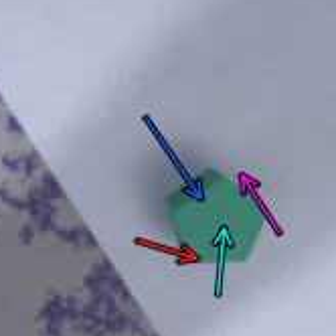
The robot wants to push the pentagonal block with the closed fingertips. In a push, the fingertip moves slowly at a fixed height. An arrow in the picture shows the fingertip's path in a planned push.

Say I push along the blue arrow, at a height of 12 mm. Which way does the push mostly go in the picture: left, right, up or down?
down

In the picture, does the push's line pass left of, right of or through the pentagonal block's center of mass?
Through it

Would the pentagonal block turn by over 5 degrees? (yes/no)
no
